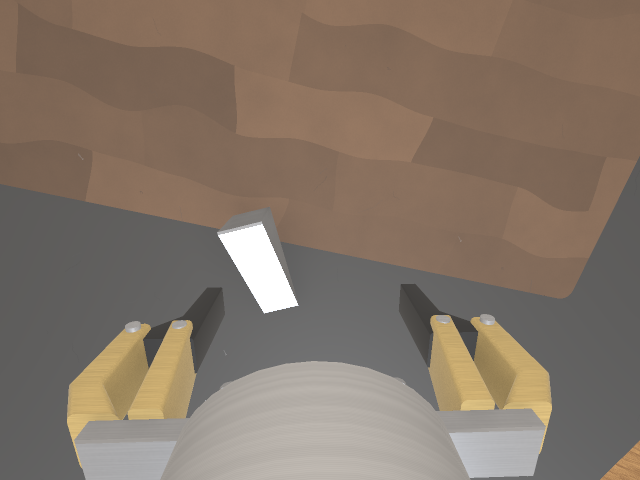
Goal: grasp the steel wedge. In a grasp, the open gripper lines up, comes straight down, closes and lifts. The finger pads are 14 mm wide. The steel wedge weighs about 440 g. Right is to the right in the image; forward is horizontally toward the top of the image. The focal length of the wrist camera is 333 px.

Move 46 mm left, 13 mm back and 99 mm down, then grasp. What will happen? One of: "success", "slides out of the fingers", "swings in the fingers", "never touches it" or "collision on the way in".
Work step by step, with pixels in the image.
Open fingertips: [195, 253] and [301, 251]
Their height above the table: 13 mm
Way in: clear.
The fingers overlap it by 23 mm from their tips.
Width at the pads: 30 mm
Once gripped, the pads press on it about 10° from head-on.
Weight: about 440 g
Center of mass: [259, 254], 1 mm horizontally from the middle of where it's gripped
The pads can hold that.
Answer: success
